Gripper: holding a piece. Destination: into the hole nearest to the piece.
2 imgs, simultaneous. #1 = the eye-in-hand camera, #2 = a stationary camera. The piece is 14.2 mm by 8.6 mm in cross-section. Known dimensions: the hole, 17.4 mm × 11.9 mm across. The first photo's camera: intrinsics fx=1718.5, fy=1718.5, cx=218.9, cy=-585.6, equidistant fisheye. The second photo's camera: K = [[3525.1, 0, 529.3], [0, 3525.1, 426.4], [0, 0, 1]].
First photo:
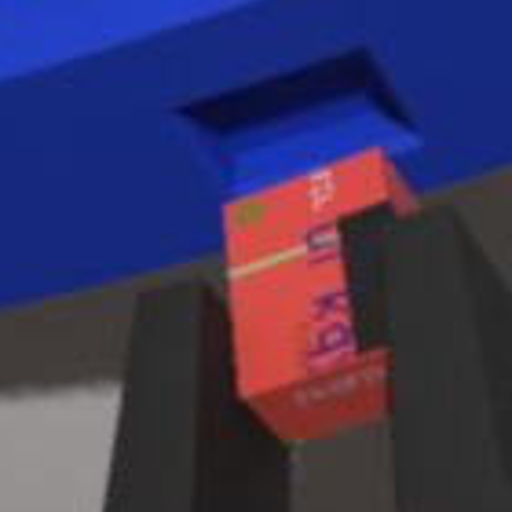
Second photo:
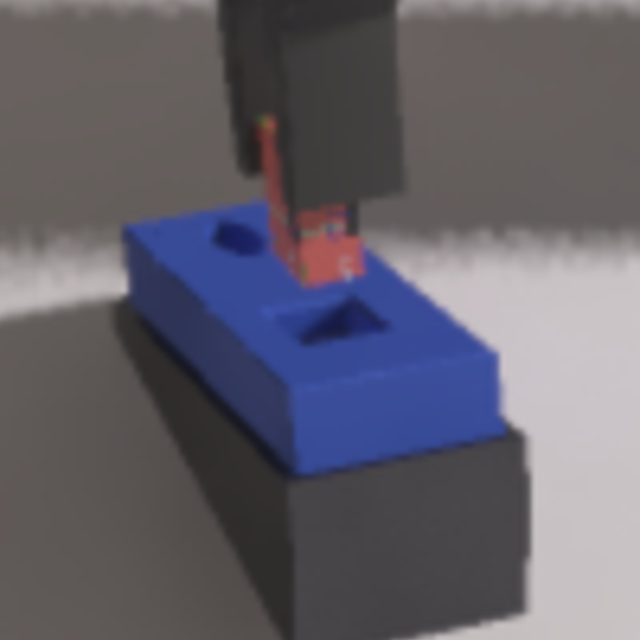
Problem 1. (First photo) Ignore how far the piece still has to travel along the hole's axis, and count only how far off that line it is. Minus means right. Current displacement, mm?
-2.2 mm
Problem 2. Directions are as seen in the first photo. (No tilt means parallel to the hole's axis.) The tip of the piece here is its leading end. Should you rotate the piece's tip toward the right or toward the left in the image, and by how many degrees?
Toward the right, 5°
